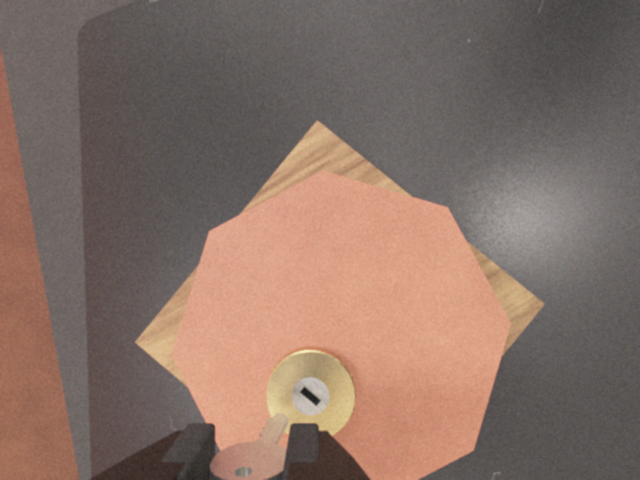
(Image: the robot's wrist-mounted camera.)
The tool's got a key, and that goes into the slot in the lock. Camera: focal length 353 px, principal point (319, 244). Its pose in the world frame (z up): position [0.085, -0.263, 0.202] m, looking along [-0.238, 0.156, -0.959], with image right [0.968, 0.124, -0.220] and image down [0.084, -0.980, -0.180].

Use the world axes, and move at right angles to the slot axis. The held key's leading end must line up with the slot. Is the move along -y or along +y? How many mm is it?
+y, 5.2 mm
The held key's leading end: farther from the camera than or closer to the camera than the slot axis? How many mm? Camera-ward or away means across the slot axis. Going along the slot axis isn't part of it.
farther, 6.0 mm
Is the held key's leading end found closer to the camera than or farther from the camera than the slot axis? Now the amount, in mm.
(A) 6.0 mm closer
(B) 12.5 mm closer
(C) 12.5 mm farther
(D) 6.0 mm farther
D
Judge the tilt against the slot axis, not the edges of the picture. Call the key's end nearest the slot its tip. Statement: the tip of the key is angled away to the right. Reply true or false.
true
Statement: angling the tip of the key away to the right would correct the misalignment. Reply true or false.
false
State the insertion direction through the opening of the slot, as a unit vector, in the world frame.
[-0.21, 0.14, -0.97]
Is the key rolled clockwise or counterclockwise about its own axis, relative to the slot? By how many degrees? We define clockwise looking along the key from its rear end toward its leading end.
counterclockwise, 39 degrees
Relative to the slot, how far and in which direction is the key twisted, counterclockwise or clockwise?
It's twisted 39° counterclockwise.
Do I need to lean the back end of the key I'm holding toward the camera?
No.
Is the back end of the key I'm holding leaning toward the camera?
Yes.
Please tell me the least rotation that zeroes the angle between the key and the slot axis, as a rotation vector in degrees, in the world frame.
[4, 6, 0]
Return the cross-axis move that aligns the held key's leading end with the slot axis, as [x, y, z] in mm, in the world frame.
[9.0, 5.2, -1.2]
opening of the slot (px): (310, 396)
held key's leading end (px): (279, 416)
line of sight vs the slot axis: 22 degrees
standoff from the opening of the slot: 5.9 mm
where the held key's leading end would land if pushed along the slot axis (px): (282, 408)
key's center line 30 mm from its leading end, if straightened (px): (262, 474)
